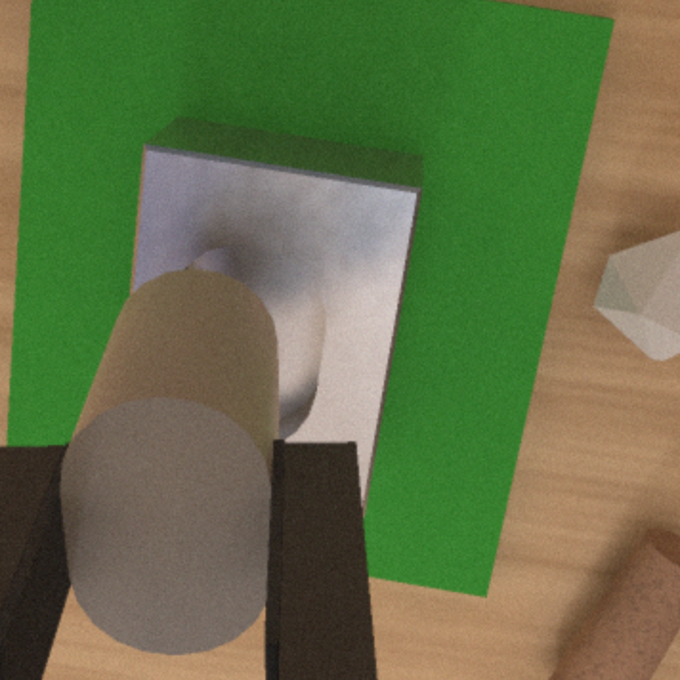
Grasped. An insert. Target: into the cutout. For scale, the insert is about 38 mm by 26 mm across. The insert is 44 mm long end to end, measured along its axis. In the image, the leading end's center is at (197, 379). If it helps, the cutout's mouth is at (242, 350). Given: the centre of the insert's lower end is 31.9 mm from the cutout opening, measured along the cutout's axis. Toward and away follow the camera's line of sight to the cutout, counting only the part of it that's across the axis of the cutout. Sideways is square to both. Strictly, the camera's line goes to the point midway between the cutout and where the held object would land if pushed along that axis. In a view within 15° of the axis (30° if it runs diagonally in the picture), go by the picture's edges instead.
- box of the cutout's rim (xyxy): [161, 244, 325, 450]
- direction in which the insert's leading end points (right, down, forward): [-0.01, -0.38, 0.92]
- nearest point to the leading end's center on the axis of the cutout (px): (212, 421)
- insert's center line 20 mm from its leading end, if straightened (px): (171, 432)
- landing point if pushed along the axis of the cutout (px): (230, 314)
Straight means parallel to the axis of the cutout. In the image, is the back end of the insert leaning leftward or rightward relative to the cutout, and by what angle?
Rightward, 7°
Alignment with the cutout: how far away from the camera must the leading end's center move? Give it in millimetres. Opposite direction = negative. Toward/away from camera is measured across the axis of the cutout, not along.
5.7
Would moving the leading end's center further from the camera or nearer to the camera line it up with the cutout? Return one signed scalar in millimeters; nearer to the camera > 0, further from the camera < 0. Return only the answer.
-5.7
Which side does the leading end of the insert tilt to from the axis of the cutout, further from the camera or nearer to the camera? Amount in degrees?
1° nearer
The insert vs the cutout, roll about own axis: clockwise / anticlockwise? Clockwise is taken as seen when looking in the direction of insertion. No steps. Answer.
anticlockwise
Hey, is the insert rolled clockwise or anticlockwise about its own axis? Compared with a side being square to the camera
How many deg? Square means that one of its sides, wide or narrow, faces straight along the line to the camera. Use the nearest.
12° anticlockwise
